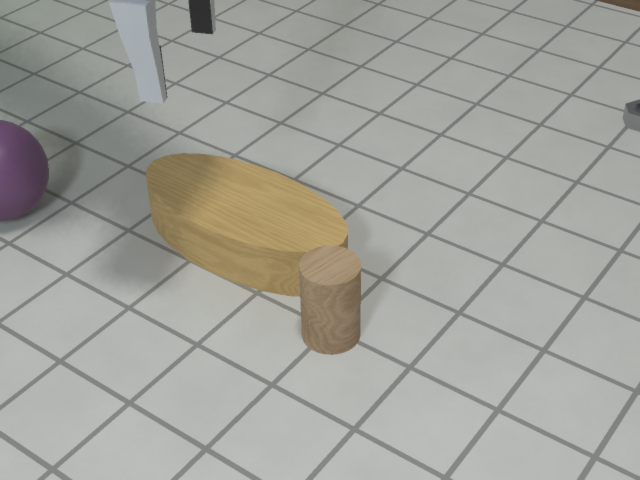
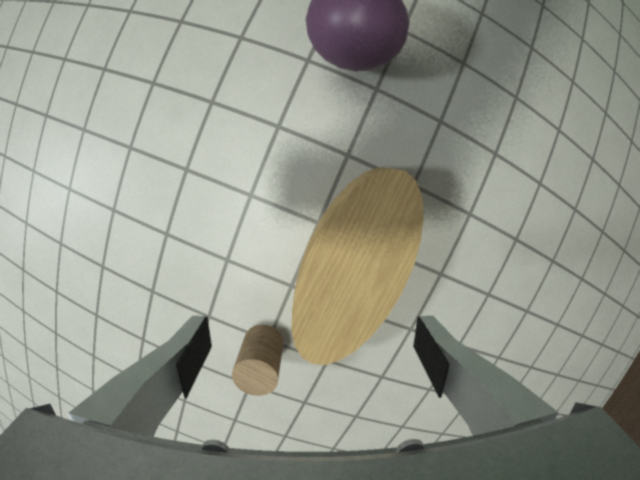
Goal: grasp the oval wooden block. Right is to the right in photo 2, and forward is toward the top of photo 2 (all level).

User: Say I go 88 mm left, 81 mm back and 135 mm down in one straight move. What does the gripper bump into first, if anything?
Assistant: The wooden cylinder
